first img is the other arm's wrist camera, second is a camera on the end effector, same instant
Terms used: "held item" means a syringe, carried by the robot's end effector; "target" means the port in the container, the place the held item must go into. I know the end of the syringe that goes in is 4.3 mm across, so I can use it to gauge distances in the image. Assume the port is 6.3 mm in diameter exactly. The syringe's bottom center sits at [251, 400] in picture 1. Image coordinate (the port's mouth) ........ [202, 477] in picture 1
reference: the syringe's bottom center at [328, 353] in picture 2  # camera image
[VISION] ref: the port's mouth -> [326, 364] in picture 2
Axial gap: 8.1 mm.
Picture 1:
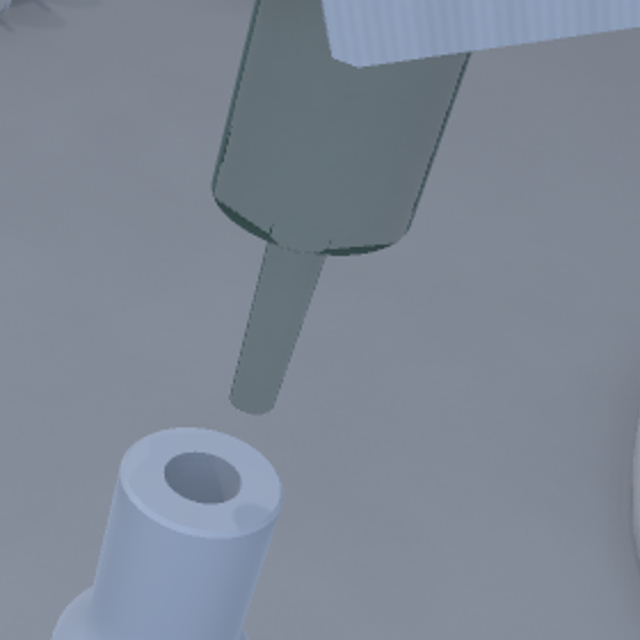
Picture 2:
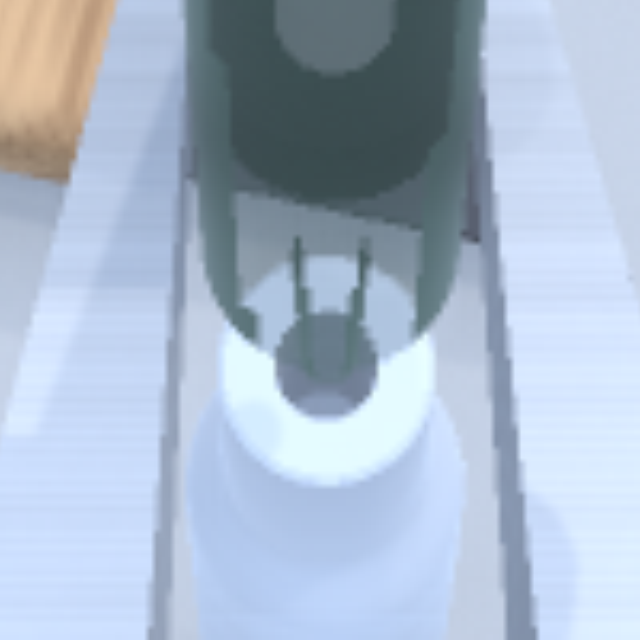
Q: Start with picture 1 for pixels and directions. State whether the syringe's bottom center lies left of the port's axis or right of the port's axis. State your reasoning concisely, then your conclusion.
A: Bottom at [251, 400], port at [202, 477]
Gap along the axis ≈ 8.1 mm
Pushed straight in, it lands at [228, 479]
Its miss has a component of 25.4 px right
Scale that way ≈ 12.66 px/mm
Offset = 25.4 / 12.66 = 2.0 mm
Answer: right
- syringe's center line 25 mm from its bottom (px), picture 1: [340, 101]
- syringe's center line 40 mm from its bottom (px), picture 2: [333, 54]
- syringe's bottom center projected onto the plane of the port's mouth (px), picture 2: [328, 401]
